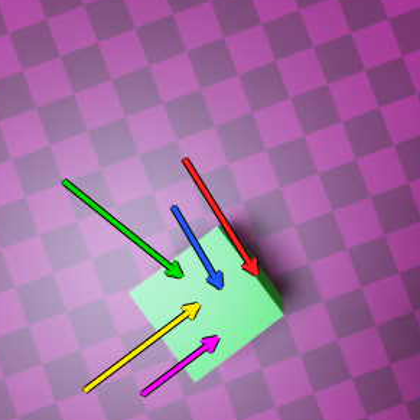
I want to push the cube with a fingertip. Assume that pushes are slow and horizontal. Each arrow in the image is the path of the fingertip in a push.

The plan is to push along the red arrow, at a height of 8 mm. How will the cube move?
It slides, and turns clockwise by about 60° (seen from above).
